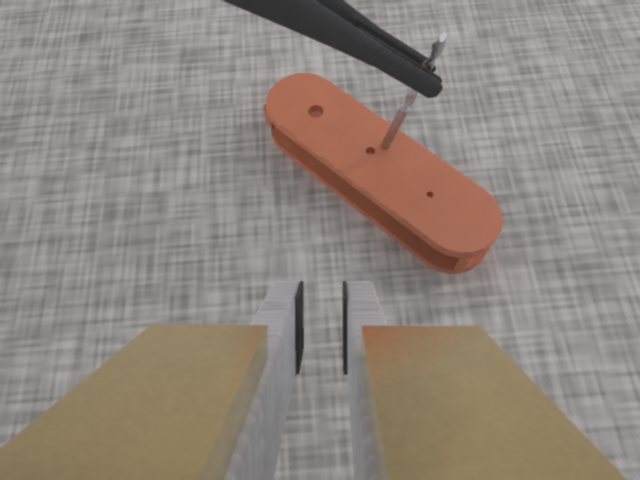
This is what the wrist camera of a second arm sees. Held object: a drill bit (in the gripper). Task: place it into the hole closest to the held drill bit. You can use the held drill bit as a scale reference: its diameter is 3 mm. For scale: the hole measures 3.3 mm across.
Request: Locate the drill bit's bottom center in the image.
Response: (384, 146)

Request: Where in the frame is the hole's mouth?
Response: (370, 151)

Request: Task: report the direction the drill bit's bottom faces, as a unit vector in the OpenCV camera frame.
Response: [-0.11, 0.26, 0.96]

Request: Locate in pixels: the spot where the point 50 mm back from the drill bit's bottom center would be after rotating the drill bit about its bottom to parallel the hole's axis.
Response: (400, 29)

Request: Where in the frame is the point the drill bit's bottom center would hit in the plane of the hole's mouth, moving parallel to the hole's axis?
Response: (384, 147)

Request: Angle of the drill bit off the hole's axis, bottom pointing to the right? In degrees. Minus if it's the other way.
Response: -9.7

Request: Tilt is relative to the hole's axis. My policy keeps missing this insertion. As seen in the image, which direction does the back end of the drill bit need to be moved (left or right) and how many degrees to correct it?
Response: Left, 9.7 degrees

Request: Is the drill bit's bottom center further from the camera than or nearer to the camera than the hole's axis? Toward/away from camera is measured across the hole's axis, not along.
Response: Further

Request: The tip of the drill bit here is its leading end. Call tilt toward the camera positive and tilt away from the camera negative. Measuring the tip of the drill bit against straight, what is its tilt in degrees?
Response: -7.9°
